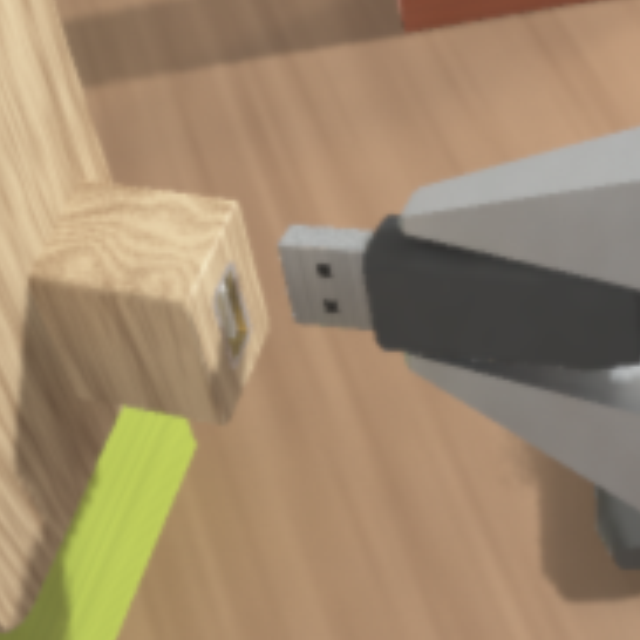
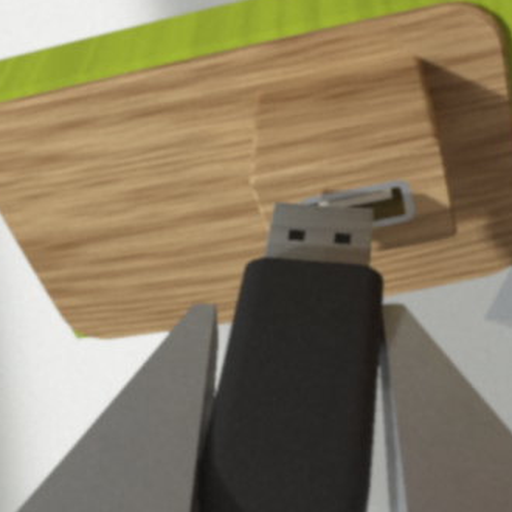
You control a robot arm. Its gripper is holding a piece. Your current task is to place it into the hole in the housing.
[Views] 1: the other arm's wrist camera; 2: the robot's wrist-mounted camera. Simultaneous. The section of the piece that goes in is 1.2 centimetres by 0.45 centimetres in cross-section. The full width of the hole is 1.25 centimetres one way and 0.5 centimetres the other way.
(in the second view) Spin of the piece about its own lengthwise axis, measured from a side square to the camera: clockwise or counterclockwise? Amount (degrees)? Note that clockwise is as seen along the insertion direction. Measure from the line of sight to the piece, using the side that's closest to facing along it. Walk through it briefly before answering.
Across its leading end, its midline runs from [274, 214] to [373, 221]
Square to the camera, that would run from [275, 211] to [372, 224]
So it's rolled about 5° counterclockwise
Answer: counterclockwise, 5 deg
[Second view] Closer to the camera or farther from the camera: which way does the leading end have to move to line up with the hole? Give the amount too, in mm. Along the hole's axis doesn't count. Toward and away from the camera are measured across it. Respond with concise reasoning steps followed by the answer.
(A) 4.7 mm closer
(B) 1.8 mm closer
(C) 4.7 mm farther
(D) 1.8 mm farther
The second view: leading end at [323, 217], hole at [356, 209]
The first view: leading end at [291, 274], hole at [232, 316]
Let g be the gap along the axis, d the offset away from the second view's camera, and s the offset to the right in the second view
s ≈ -4.2 mm
In the second view it looks 0.6 mm out along the axis: 0.65 g + 0.76 d + 0.02 s = 0.6
In the first view it looks 6.3 mm out along the axis: 0.93 g - 0.26 d + 0.25 s = 6.3
Solving: g = 6.6 mm, d = -4.7 mm
Answer: C
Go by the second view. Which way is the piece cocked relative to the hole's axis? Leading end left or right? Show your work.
Leading end at [323, 217]
30 mm back along its center line: [294, 425]
If it were straight, that would be at [331, 420]
The difference has a component of 37.0 px left
At about 10.47 px/mm, that's 37.0 / 10.47 = 3.5 mm
Its back end leans asin(3.5 / 30) = 7° that way, so its leading end points right
Answer: right
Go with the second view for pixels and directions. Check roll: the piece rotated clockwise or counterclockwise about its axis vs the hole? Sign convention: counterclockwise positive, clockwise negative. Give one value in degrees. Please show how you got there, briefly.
Across its leading end, its midline runs from [274, 214] to [373, 221]
Matched to the hole, that would run from [276, 223] to [372, 212]
So it's rolled about 14° clockwise
Answer: -14
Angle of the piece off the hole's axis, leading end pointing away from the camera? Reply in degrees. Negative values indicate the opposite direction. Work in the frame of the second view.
-1
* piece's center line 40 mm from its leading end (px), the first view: [609, 301]
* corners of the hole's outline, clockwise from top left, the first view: [230, 268], [248, 332], [234, 363], [215, 299]
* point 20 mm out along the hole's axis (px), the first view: [385, 342]
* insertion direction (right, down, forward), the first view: [-0.97, -0.17, 0.17]
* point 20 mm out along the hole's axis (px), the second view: [366, 323]
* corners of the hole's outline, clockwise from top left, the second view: [305, 204], [400, 185], [407, 214], [314, 232]
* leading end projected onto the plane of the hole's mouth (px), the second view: [322, 184]
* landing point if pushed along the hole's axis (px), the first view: [242, 266]
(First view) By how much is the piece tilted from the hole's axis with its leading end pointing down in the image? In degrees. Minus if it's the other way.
4
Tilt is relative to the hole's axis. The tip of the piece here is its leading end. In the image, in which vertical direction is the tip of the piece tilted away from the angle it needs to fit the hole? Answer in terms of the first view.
Down
